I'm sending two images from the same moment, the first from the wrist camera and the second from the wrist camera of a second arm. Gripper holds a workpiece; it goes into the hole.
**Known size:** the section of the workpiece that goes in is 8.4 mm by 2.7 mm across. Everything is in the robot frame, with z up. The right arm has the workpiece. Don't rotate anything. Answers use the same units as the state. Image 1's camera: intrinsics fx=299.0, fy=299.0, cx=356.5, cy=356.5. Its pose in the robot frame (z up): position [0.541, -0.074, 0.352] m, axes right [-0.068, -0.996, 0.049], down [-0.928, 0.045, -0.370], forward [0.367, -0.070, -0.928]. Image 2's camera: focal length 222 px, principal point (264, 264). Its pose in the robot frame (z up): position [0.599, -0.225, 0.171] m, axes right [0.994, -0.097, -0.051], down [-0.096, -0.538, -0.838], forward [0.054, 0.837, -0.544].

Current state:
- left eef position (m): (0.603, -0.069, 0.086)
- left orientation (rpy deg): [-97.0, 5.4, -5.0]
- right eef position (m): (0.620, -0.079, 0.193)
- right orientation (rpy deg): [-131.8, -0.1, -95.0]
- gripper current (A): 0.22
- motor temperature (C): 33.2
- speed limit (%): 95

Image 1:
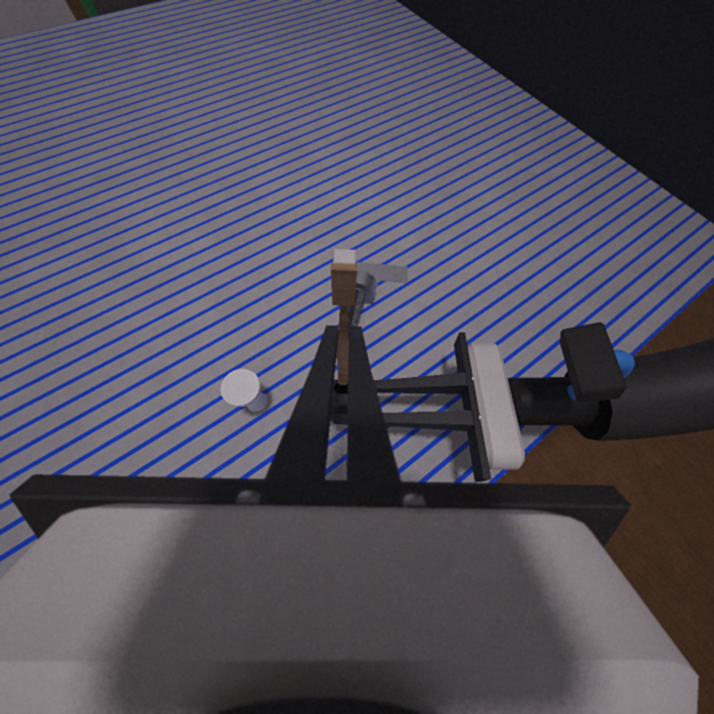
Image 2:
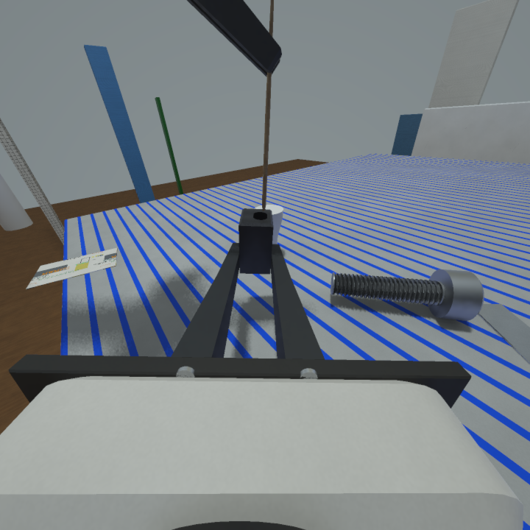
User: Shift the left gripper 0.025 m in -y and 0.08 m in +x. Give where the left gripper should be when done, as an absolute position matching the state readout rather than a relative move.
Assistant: (0.683, -0.094, 0.086)
